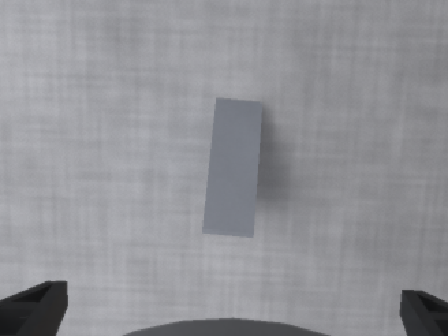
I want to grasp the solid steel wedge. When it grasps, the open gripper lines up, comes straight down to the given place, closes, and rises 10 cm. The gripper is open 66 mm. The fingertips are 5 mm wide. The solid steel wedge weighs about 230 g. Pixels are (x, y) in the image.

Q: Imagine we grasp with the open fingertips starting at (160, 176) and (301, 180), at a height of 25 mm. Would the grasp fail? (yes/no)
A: no
